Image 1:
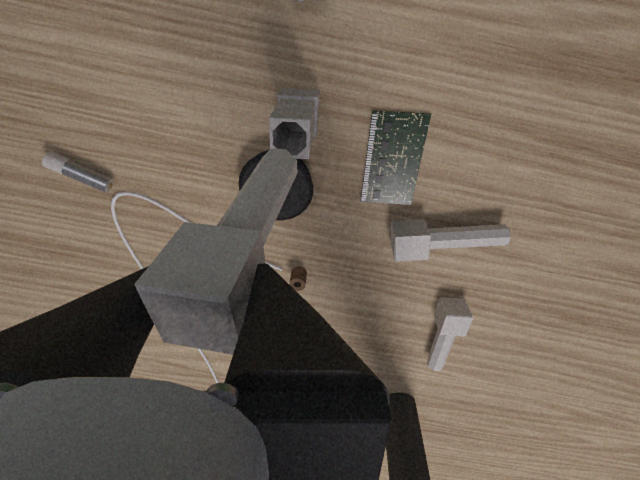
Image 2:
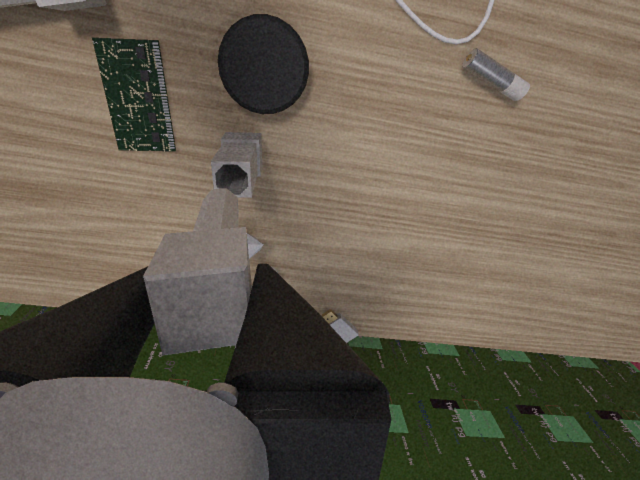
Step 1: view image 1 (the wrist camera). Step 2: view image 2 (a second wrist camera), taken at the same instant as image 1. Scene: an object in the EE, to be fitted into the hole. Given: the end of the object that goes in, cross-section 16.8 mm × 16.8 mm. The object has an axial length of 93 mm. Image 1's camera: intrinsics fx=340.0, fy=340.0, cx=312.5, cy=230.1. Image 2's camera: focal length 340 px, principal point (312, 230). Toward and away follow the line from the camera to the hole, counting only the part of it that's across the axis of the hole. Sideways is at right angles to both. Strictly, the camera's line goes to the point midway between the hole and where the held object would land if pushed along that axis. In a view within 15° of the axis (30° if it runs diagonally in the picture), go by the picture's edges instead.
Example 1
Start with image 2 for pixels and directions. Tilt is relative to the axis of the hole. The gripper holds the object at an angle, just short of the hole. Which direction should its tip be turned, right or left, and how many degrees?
Right, 4 degrees
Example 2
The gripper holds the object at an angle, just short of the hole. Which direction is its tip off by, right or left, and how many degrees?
Left, 4 degrees
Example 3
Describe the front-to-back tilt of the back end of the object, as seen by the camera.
Leaning toward the camera
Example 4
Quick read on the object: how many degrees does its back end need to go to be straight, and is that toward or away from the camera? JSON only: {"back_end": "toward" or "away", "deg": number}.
{"back_end": "away", "deg": 8}
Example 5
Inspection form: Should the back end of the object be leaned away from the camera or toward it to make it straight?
The back end should be leaned 8° away from the camera.
